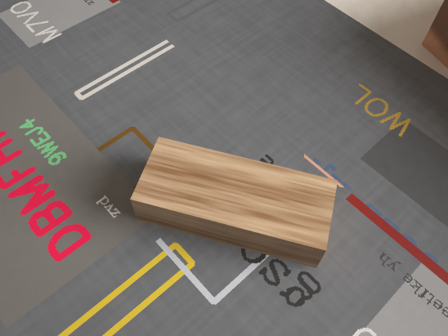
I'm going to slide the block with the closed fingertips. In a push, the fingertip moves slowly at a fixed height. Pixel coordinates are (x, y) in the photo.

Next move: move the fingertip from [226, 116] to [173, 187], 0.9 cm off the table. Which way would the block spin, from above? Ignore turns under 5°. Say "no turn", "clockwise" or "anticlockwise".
anticlockwise
